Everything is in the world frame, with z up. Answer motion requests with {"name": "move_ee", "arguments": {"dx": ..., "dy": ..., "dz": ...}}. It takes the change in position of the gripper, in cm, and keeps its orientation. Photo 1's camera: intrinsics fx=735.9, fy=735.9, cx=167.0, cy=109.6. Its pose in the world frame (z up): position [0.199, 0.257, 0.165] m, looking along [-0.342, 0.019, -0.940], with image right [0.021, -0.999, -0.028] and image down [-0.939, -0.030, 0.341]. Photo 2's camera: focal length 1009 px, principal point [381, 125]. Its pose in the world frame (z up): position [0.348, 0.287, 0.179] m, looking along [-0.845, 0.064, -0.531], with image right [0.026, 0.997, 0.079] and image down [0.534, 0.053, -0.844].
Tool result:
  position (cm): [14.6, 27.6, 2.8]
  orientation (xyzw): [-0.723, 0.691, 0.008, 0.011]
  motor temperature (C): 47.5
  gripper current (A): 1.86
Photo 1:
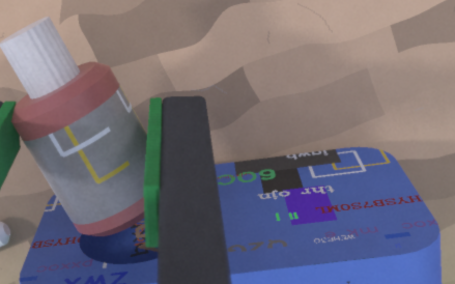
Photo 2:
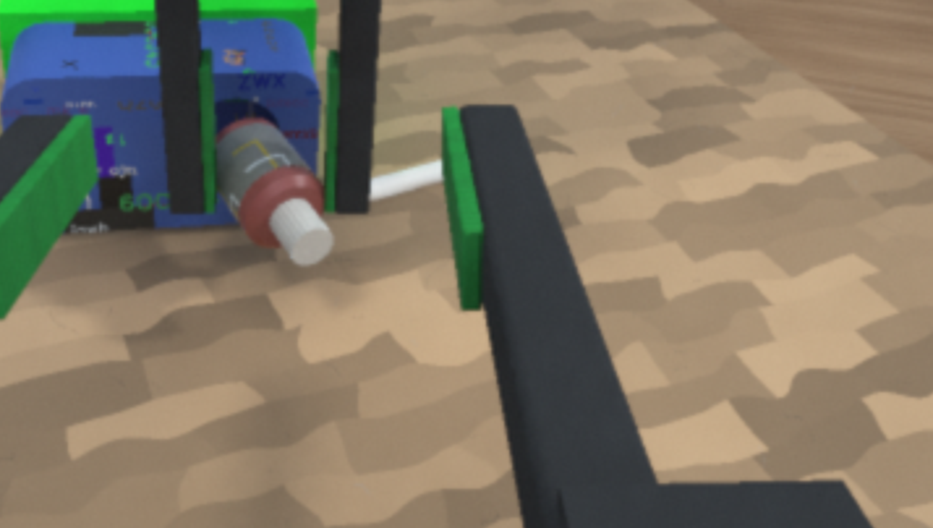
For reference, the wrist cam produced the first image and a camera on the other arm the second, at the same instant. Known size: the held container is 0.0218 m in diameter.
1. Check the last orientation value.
[-0.723, 0.691, 0.008, 0.011]

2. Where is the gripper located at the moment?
[14.6, 27.6, 2.8]
